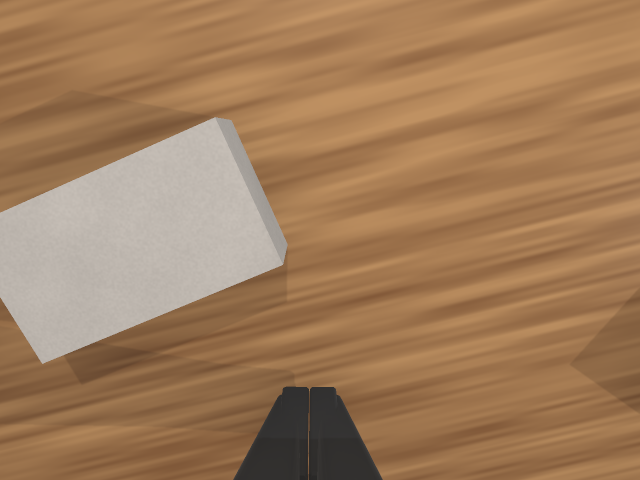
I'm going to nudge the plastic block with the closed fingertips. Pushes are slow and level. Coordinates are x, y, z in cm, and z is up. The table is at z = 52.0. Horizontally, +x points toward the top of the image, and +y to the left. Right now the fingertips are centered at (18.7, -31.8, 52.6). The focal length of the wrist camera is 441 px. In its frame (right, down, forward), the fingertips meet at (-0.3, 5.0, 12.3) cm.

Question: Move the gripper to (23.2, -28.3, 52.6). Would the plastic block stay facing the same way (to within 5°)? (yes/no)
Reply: yes

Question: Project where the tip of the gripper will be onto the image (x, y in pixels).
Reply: (170, 263)
